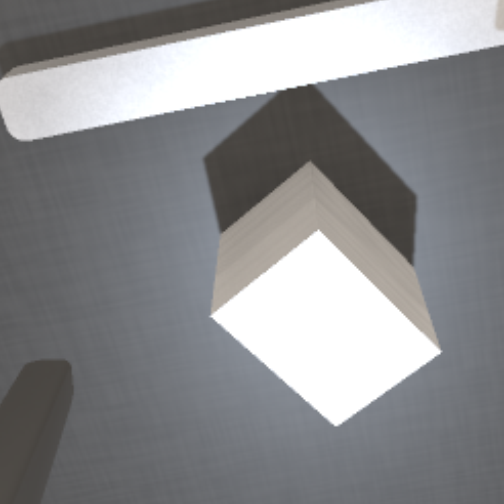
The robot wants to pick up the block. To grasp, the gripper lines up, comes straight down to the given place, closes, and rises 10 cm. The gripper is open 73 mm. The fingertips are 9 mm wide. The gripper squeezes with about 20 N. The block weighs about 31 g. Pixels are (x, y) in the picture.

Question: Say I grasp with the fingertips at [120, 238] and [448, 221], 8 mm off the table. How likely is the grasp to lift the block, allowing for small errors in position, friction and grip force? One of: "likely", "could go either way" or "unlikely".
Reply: could go either way
